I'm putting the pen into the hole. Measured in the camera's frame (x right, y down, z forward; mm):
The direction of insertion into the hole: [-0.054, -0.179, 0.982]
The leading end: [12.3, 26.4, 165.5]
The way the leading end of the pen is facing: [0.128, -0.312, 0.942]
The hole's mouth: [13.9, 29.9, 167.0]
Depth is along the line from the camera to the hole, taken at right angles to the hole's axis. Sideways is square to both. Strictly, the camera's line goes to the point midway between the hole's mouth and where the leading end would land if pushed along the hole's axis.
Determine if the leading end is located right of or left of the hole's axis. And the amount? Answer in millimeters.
0 mm
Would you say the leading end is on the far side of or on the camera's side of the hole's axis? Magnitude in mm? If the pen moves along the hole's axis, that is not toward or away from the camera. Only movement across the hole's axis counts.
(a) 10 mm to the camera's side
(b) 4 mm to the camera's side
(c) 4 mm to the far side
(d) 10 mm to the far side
b
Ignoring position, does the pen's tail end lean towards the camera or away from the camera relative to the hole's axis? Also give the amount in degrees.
away, 4°
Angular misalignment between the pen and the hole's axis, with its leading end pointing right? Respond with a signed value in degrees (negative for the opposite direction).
+13
